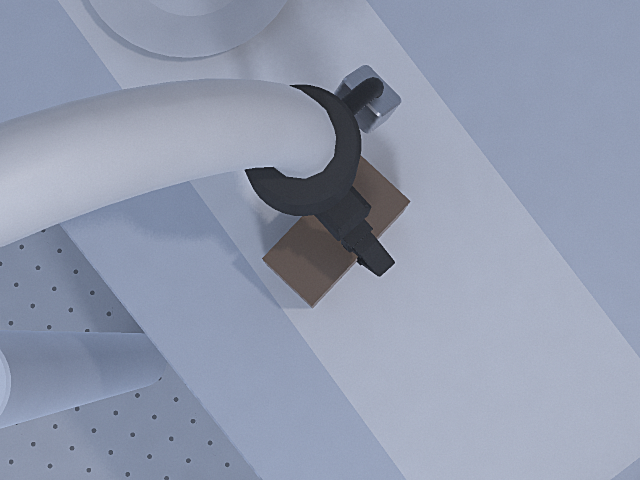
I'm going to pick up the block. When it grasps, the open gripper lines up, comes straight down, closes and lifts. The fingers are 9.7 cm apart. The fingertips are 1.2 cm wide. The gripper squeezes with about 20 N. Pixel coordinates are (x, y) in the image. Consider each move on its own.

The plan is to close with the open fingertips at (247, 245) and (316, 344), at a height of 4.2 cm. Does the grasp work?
No.

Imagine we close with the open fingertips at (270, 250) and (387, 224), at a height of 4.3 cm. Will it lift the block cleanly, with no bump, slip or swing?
No.

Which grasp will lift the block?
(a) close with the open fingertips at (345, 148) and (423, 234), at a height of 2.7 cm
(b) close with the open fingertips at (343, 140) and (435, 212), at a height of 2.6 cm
(a)

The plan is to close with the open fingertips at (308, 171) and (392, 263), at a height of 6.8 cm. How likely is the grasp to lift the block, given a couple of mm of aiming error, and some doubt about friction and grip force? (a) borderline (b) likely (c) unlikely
c

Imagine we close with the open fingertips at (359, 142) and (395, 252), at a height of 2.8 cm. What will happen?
It slips out as the fingers close.

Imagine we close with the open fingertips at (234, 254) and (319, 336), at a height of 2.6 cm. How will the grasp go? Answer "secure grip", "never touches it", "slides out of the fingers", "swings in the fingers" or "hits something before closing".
never touches it

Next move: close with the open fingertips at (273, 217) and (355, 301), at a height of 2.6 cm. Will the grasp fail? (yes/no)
no

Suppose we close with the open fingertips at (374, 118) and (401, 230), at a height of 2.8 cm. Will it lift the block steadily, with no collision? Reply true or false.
false
